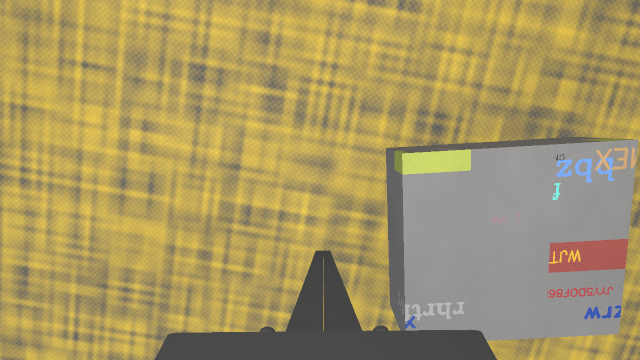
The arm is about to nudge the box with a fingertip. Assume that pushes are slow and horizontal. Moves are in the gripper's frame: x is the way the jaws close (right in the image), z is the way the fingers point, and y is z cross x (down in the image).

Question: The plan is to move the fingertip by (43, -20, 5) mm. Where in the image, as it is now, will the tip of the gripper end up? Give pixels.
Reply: (416, 211)

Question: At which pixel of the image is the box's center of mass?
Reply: (494, 234)

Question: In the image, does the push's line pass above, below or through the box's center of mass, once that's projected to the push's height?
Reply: Above it

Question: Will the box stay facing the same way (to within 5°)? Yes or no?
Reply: No
